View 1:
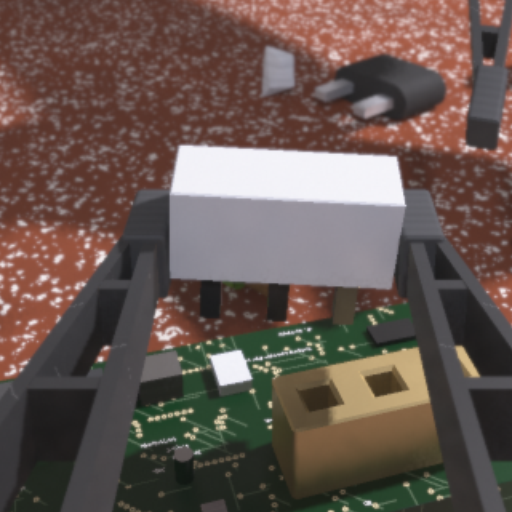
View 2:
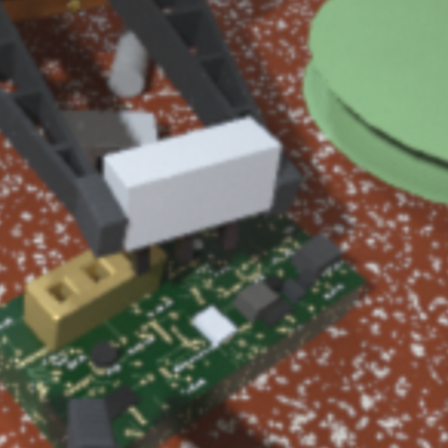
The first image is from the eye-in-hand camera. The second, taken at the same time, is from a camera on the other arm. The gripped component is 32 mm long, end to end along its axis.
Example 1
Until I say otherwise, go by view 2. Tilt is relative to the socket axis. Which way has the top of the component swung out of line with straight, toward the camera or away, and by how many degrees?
Away from the camera, 6.4°

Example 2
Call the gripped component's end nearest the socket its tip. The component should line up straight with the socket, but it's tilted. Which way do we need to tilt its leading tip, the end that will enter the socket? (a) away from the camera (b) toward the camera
a

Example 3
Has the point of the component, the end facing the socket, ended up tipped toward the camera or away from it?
Toward the camera

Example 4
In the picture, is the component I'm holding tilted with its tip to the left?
No

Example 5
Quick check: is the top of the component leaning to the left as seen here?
Yes.

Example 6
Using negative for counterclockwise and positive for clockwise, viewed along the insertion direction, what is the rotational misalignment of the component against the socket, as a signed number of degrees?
+16.9°

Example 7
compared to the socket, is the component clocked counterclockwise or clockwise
clockwise

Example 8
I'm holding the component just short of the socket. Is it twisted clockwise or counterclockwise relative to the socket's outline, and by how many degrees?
Clockwise, 16.9 degrees.

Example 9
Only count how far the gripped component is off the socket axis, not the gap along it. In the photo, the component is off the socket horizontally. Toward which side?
The right side
